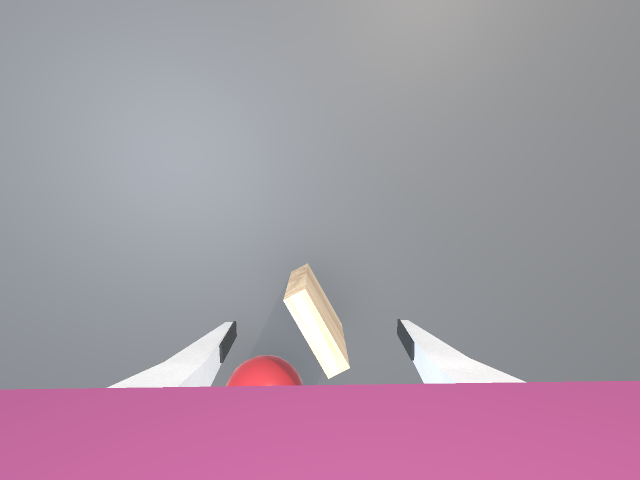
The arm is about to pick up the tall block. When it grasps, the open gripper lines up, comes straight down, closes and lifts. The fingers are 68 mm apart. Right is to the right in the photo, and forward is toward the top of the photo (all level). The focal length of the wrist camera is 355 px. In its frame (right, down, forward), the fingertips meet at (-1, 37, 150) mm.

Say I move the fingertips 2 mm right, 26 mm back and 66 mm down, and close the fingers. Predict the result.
It's held firmly, and lifts cleanly.

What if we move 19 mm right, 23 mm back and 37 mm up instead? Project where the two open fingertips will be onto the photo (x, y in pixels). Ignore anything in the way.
(272, 438) and (477, 435)

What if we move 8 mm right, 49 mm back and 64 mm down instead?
(274, 362) and (383, 361)

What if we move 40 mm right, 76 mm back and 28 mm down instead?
(329, 441) and (455, 439)

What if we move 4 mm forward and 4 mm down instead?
(238, 317) and (395, 315)

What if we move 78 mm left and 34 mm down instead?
(100, 302) and (232, 301)

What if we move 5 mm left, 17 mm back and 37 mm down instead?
(243, 331) and (370, 329)

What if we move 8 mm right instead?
(256, 328) and (416, 326)

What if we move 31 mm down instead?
(249, 304) and (383, 303)
